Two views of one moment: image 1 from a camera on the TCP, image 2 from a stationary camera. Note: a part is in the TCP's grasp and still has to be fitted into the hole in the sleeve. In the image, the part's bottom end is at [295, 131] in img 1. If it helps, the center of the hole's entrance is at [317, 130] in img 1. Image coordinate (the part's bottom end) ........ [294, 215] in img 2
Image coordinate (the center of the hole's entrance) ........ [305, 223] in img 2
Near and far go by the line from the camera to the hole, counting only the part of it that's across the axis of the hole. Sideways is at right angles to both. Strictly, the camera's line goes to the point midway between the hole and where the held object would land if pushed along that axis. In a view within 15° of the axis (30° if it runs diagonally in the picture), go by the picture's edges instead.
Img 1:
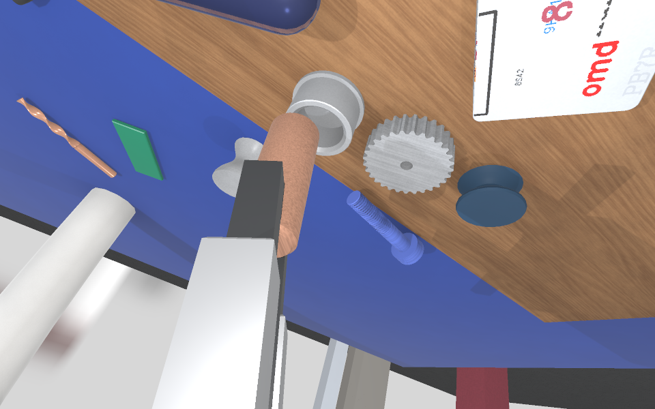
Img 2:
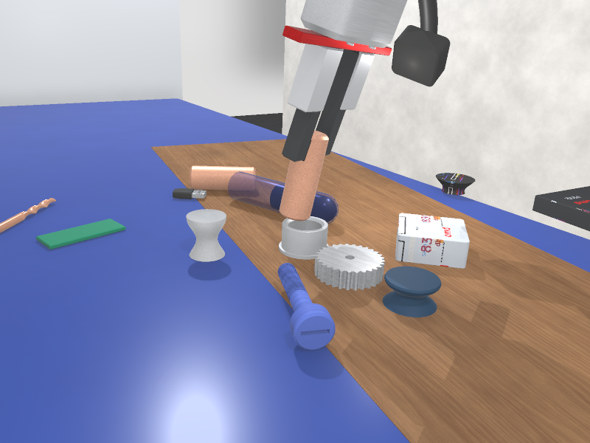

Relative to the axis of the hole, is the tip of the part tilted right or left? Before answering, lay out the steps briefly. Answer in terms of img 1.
Tip at [295, 131]
20 mm back along its center line: [287, 158]
If it were straight, that would be at [281, 160]
The difference has a component of 5.0 px right
At about 2.25 px/mm, that's 5.0 / 2.25 = 2.2 mm
Its rear end leans asin(2.2 / 20) = 6° that way, so its tip points left
Final answer: left

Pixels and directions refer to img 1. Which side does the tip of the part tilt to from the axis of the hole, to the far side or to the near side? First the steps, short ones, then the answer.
If it were straight, the part would be seen about 46° from end-on
It's seen about 39° from end-on
Its rear end leans 46 - 39 = 7° to the near side, so its tip points to the far side
Final answer: far side

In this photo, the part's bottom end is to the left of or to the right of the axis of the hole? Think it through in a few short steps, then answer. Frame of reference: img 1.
Tip at [295, 131], hole at [317, 130]
Gap along the axis ≈ 3.9 mm
Pushed straight in, it lands at [298, 126]
Its miss has a component of 19.3 px left
Scale that way ≈ 2.04 px/mm
Offset = 19.3 / 2.04 = 9.5 mm
Final answer: left
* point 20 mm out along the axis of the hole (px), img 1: [305, 159]
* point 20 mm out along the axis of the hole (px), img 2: [306, 198]
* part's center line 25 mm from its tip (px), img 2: [301, 184]
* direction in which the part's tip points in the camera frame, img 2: [-0.21, 0.91, 0.35]
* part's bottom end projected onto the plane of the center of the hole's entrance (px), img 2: [293, 220]
